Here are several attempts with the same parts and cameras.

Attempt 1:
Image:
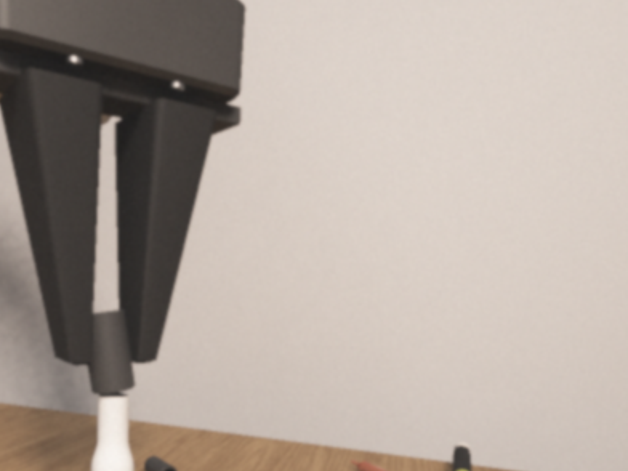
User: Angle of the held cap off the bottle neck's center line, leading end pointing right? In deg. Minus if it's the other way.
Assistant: +10

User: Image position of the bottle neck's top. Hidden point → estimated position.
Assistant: (113, 395)

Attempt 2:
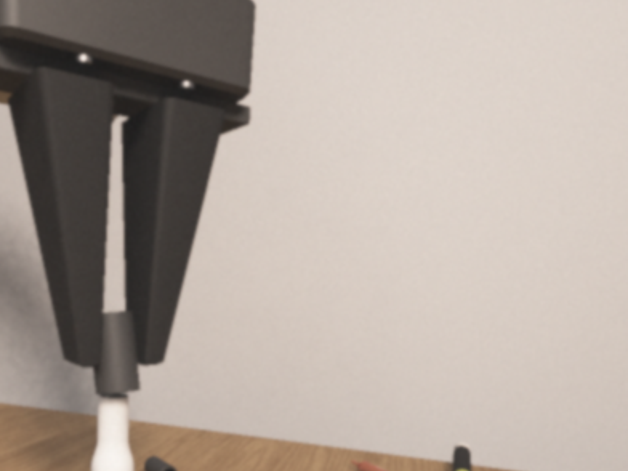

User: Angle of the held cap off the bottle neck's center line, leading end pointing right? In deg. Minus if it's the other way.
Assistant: +7

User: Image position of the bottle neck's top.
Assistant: (113, 395)
